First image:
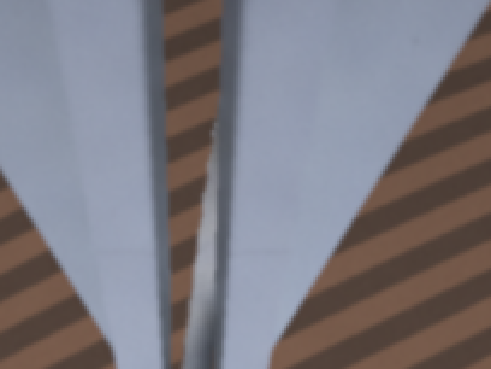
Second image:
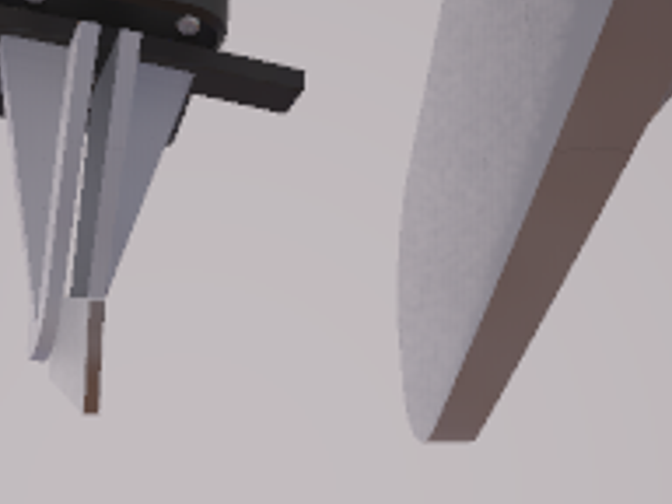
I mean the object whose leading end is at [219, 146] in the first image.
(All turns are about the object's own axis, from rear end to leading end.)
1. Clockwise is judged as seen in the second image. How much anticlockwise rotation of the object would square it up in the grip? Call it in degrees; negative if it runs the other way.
-7.3
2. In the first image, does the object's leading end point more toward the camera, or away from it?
Away
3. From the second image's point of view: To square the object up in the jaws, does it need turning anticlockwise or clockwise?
Clockwise
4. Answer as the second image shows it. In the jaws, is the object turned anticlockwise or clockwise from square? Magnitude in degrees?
Anticlockwise, 7.3°
